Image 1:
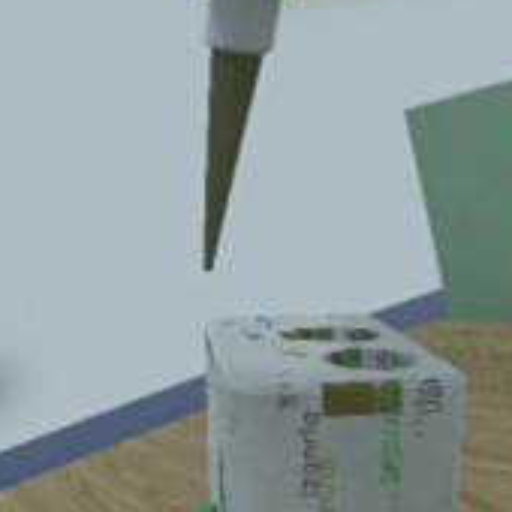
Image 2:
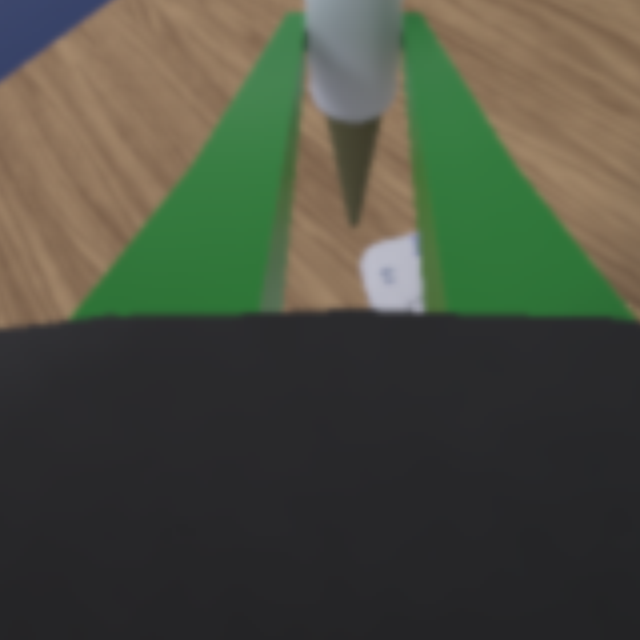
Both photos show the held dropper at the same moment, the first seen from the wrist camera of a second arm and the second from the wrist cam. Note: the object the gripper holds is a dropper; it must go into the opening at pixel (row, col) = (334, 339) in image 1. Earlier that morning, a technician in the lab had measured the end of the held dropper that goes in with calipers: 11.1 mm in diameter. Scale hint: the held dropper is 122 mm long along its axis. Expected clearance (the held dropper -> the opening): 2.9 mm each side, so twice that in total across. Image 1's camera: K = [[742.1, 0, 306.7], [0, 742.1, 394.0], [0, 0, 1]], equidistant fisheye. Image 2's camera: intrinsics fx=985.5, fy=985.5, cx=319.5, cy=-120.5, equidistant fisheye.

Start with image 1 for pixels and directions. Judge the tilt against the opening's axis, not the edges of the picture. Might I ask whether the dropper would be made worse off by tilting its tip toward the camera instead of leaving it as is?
No

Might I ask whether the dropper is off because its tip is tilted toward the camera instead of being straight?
No

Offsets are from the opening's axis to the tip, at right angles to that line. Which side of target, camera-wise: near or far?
Far.

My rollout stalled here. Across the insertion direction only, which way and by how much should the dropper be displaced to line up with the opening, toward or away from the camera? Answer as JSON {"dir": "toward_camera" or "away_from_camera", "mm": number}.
{"dir": "toward_camera", "mm": 18.6}

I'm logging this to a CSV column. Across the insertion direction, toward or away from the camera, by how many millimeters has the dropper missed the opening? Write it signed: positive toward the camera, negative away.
-18.6

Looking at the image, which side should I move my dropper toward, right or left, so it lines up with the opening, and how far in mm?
Right, 28.0 mm

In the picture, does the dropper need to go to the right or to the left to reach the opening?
It needs to go to the right.

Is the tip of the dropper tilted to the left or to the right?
The tip is tilted to the left.
